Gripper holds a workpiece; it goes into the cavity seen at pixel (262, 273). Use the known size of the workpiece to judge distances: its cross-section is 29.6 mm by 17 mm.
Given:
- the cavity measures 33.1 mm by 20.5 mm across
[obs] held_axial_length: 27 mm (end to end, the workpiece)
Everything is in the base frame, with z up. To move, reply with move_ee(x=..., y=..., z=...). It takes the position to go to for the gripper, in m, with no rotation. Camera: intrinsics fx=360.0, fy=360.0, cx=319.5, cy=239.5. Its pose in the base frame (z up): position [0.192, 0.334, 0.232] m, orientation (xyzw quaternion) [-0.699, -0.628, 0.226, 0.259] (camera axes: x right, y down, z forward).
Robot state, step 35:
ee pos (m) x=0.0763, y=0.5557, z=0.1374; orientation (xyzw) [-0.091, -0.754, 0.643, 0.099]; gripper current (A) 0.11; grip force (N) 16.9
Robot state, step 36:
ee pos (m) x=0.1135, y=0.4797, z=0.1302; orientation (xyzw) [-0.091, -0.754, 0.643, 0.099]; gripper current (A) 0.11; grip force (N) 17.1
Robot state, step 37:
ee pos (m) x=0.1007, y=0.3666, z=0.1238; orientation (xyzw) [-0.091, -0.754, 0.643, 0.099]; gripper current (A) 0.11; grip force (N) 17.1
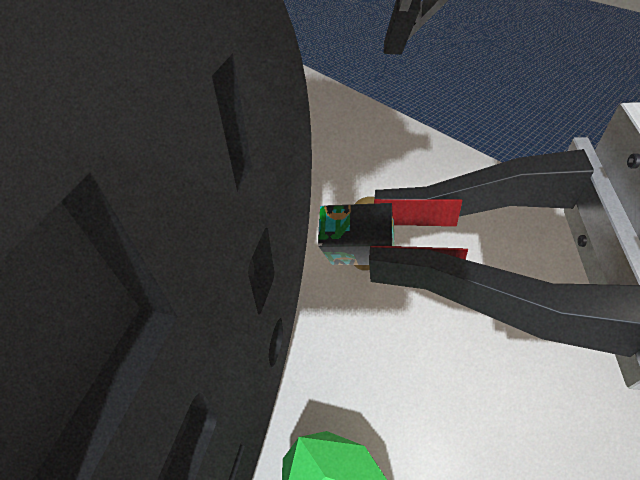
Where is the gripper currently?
x=0.1007, y=0.3666, z=0.1238

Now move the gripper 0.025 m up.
move_ee(x=0.1007, y=0.3666, z=0.1488)

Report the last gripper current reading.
0.11 A

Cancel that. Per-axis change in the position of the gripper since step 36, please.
x=-0.0128, y=-0.1131, z=-0.0064
